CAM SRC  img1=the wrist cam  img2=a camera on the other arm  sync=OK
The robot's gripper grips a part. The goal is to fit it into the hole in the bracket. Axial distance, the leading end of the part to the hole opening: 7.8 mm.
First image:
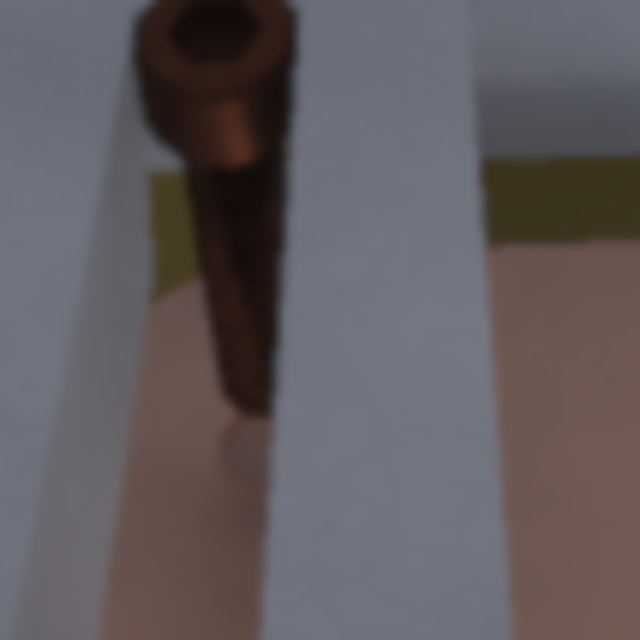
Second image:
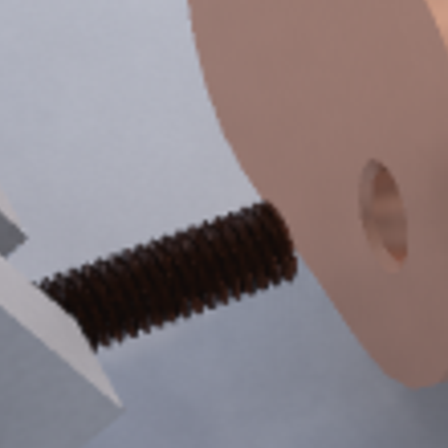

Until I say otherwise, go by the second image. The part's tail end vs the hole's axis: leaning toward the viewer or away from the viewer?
away
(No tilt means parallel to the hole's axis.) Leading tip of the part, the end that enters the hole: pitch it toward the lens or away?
Away
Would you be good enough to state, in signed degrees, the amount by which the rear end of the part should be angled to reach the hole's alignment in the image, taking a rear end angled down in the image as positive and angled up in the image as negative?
-7°
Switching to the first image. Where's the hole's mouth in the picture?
(274,438)
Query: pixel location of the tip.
(267,379)
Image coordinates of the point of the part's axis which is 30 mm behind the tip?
(219,63)
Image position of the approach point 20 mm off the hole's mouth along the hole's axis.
(257,285)
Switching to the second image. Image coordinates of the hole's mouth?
(382,216)
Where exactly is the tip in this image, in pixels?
(280,240)
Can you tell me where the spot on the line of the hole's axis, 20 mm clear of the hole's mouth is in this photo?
(111,274)
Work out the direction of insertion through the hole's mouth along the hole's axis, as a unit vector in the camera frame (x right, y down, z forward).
[0.90, -0.26, 0.36]
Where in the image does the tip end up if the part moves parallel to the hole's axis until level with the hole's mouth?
(383,217)
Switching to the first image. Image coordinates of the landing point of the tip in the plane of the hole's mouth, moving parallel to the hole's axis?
(274,436)
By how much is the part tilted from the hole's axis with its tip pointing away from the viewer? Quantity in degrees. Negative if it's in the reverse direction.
-8
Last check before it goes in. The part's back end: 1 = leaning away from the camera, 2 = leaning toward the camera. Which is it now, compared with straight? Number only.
1
